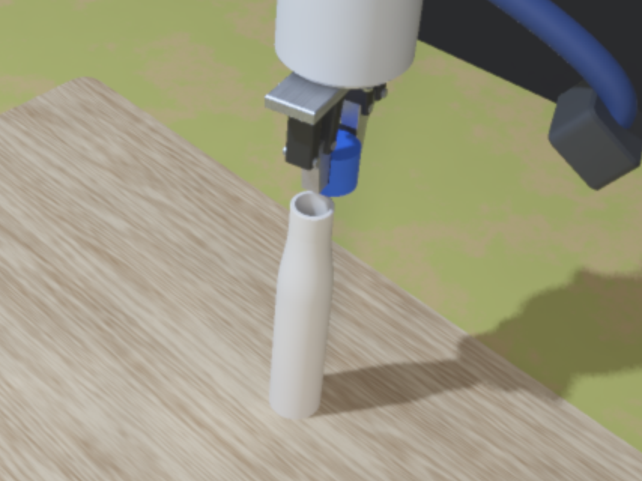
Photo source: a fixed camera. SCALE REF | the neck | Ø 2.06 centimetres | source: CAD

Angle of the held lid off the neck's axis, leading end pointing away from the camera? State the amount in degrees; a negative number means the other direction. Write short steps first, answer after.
Leading end at [331, 181]
10 mm back along its center line: [333, 164]
If it were straight, that would be at [333, 164]
The difference has a component of 0.7 px away from the camera
At about 1.35 px/mm, that's 0.7 / 1.35 = 0.5 mm
Its top leans asin(0.5 / 10) = 3° that way, so its leading end points toward the camera
So: -3
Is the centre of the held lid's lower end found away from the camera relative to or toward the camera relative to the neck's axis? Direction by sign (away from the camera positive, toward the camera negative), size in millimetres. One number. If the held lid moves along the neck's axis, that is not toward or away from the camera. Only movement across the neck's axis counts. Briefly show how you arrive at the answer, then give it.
Leading end at [331, 181], neck at [312, 204]
Gap along the axis ≈ 2.0 mm
Pushed straight on, it lands at [331, 184]
Its miss has a component of 21.5 px away from the camera
Scale that way ≈ 1.38 px/mm
Offset = 21.5 / 1.38 = 15.6 mm
So: 15.6
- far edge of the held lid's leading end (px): [332, 166]
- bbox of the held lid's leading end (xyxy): [305, 166, 357, 197]
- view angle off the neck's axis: 50 deg
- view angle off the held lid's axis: 54 deg
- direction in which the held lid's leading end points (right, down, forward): [-0.05, 0.73, 0.69]
